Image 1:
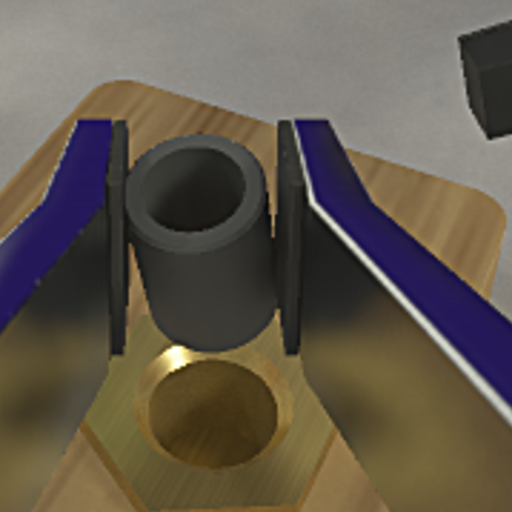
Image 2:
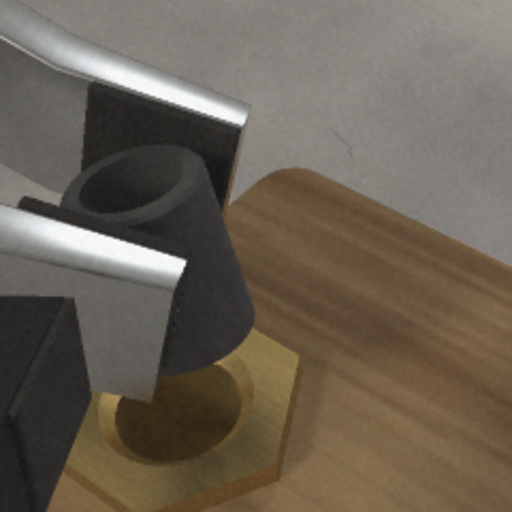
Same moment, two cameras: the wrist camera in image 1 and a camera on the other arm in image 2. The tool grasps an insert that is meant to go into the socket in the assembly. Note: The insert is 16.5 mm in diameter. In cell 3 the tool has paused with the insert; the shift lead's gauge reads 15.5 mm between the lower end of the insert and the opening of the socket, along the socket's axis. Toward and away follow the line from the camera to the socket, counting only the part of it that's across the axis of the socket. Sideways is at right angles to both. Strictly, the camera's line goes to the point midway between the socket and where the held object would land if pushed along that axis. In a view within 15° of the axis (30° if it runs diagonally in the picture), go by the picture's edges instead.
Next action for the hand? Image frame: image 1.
Swing the insert's back end 7° right and 10° away from the camera, pivoting on its lower end. Move the insert 4.6 mm toward the camera. Then guide it straight in.

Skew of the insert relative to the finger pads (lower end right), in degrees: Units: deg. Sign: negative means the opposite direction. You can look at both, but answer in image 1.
7

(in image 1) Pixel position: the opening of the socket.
(213, 402)

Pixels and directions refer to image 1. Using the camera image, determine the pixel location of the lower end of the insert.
(213, 293)

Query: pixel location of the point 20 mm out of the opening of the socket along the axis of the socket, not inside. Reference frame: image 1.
(216, 297)

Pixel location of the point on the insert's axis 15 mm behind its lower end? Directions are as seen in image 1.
(200, 223)

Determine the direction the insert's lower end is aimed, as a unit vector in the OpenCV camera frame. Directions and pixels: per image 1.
[0.13, 0.68, 0.72]

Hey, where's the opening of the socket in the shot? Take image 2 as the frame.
(176, 399)

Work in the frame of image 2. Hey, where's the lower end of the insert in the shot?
(189, 328)

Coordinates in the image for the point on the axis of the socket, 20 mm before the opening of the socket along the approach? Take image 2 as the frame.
(146, 301)

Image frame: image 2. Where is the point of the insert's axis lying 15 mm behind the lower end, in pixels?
(151, 231)

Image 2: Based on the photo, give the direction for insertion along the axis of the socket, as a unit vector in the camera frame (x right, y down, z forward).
[0.01, 0.71, 0.71]

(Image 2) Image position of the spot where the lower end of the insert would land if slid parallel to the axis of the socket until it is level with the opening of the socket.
(209, 403)

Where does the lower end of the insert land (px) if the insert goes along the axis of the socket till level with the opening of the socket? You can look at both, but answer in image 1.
(211, 373)

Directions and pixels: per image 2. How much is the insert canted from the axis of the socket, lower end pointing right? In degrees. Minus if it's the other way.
5

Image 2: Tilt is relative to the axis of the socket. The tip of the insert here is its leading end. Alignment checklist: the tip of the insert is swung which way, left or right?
right
